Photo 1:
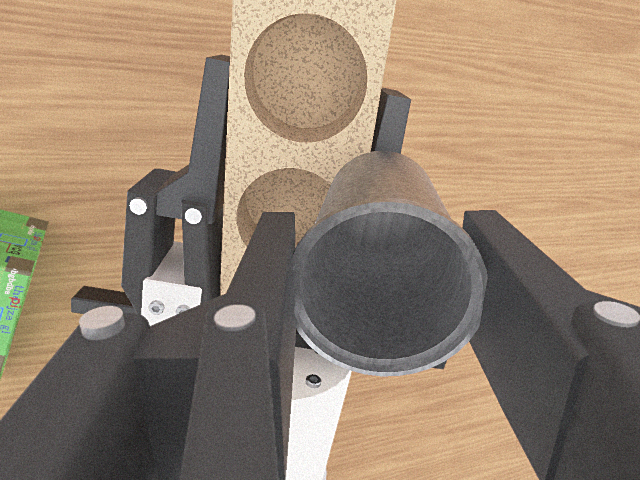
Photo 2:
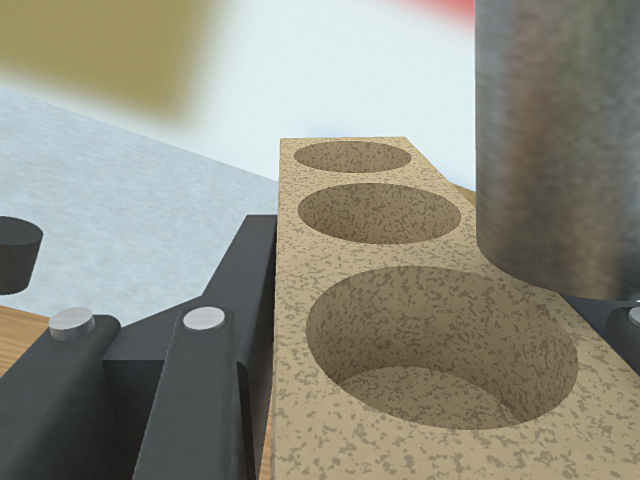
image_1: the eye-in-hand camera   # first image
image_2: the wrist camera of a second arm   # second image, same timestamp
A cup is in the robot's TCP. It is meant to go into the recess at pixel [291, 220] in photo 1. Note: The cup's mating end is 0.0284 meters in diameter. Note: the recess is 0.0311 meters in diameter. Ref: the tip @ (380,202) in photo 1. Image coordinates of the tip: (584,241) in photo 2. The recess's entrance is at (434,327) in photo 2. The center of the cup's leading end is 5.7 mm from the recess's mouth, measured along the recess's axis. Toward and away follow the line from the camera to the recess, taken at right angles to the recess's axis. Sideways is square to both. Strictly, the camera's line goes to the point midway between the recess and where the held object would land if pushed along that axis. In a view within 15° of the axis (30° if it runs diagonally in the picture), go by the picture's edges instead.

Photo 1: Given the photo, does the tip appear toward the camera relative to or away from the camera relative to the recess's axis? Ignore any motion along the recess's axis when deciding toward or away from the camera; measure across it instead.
Toward
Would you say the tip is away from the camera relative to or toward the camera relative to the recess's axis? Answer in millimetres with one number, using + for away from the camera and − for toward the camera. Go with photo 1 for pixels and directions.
-4.8
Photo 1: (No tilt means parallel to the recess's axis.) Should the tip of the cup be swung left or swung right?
It should be swung left.
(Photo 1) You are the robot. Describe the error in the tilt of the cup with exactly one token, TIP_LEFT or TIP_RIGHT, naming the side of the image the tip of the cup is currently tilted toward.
TIP_RIGHT
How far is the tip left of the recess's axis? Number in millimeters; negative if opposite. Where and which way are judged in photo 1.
-25.1
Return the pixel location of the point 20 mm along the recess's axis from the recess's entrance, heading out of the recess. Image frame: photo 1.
(287,251)
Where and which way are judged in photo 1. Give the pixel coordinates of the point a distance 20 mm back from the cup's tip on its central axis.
(381,233)
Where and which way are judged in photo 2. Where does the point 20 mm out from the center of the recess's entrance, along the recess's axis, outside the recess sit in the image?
(455,166)
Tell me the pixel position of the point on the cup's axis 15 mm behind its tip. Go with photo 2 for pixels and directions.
(602,134)
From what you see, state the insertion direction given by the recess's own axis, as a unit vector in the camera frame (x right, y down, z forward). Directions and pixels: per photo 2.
[0.00, 0.90, 0.43]
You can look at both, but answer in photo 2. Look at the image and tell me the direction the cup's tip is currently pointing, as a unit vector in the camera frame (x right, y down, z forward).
[0.11, 0.88, 0.45]
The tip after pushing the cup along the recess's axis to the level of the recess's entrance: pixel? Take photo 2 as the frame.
(574,277)
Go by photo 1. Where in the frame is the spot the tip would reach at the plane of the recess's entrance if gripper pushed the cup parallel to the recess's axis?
(378,195)
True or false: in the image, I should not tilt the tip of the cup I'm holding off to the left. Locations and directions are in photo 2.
False
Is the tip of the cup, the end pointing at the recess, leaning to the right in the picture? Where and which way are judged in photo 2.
Yes
